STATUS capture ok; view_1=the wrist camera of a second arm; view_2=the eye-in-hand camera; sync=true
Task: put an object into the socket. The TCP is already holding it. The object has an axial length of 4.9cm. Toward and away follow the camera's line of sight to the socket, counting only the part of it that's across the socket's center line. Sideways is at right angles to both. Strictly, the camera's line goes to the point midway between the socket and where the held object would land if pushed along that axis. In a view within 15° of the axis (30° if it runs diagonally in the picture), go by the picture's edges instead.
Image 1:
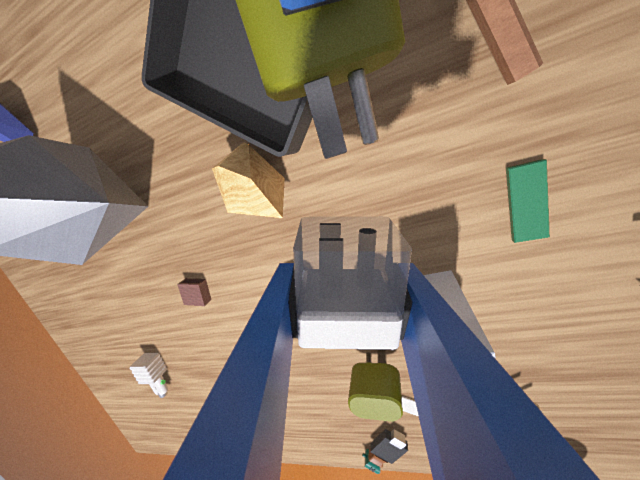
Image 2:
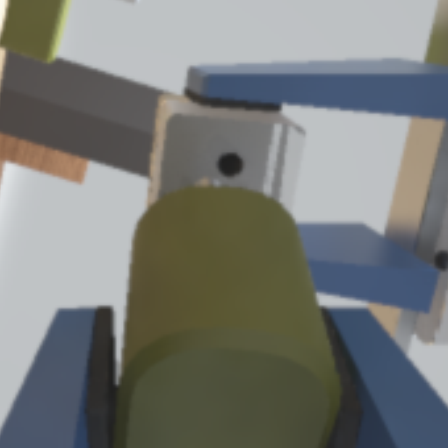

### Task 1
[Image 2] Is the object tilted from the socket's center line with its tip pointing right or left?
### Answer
Right
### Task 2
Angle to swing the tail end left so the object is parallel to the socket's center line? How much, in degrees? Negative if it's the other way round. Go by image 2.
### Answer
-10
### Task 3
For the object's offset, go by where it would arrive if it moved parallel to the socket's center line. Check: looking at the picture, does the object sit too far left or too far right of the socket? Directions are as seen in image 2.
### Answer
Too far left
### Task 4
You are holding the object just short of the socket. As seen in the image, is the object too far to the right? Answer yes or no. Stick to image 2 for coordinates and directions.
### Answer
No
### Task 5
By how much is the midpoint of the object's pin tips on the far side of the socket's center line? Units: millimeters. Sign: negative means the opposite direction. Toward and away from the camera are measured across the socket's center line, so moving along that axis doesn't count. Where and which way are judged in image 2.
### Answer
-4.8
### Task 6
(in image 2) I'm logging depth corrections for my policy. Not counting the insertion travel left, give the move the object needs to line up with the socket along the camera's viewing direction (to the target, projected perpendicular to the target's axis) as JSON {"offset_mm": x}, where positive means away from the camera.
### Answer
{"offset_mm": 4.8}
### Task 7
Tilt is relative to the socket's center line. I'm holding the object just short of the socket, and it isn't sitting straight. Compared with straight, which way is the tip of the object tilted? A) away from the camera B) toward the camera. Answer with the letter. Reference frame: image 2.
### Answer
B
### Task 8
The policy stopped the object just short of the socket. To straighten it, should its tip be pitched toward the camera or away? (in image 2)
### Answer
Its tip should be pitched away from the camera.
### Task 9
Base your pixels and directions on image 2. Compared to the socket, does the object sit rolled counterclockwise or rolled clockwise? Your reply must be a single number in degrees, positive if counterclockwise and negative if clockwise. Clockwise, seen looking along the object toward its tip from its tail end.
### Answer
2
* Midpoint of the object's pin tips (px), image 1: (351, 149)
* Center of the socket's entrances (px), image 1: (347, 231)
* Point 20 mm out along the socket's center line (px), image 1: (350, 161)
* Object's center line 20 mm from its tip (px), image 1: (332, 74)
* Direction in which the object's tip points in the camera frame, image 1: [0.29, 0.90, 0.31]
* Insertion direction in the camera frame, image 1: [0.02, 0.93, 0.37]
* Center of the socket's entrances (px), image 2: (226, 193)
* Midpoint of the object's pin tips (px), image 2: (202, 218)
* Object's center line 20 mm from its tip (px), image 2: (207, 293)
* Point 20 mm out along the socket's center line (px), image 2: (242, 223)
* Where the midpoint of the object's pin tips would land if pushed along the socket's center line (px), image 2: (190, 184)
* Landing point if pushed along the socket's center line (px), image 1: (349, 222)
